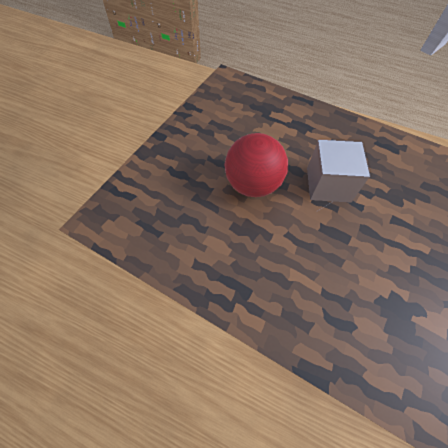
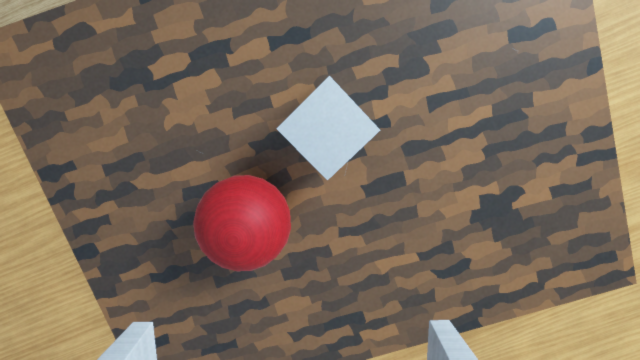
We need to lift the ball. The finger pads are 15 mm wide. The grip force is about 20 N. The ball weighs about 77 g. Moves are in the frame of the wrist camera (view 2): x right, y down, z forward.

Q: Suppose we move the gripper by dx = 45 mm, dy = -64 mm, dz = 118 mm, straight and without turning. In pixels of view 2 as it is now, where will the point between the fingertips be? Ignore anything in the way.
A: [382, 148]

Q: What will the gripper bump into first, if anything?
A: Nothing

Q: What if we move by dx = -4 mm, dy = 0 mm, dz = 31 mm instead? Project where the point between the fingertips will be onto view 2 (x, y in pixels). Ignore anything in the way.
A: [287, 308]

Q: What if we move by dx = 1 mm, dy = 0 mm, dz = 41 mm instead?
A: [302, 299]
